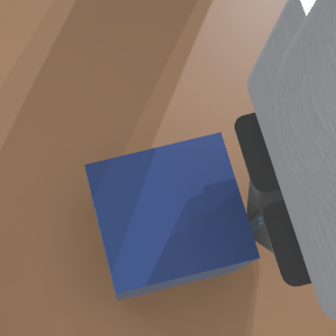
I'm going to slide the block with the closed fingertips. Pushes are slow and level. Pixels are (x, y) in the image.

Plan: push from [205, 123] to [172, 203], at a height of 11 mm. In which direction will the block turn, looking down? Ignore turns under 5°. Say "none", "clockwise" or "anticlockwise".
clockwise
